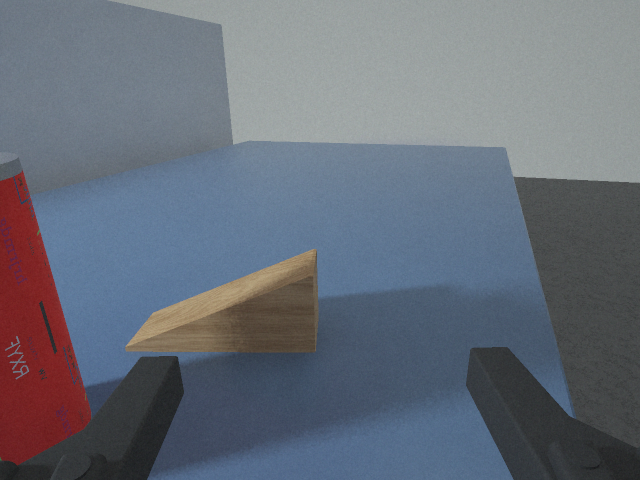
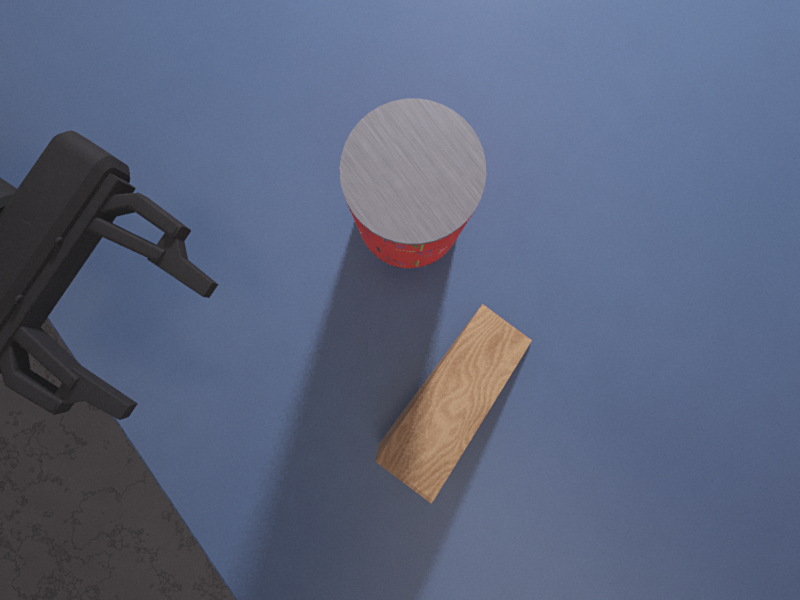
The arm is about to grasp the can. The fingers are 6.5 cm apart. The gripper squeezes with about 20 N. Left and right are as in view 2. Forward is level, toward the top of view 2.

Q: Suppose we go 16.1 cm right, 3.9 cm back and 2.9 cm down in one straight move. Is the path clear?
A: No
